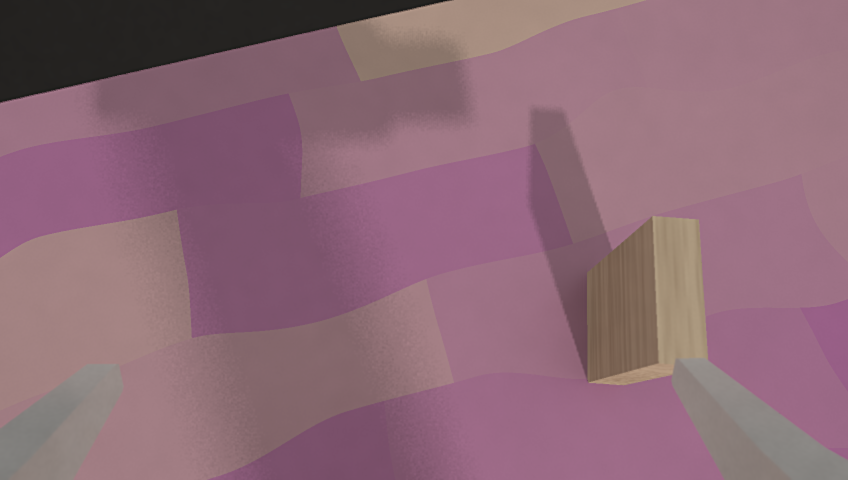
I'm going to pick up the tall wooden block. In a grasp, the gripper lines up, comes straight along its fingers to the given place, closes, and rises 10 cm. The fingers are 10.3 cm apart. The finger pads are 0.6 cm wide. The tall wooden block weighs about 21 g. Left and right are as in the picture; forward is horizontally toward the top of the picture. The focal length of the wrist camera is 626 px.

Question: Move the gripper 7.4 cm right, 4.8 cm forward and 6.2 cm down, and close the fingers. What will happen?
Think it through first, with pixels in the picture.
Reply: Open fingertips: (477, 233) and (808, 232)
Their height above the table: 4.7 cm
Way in: clear.
The fingers overlap it by 2.6 cm from their tips.
Width at the pads: 1.4 cm
Once gripped, the pads press on it head-on.
Weight: about 21 g
Center of mass: (636, 311)
The pads can hold that.
Answer: It's held firmly, and lifts cleanly.
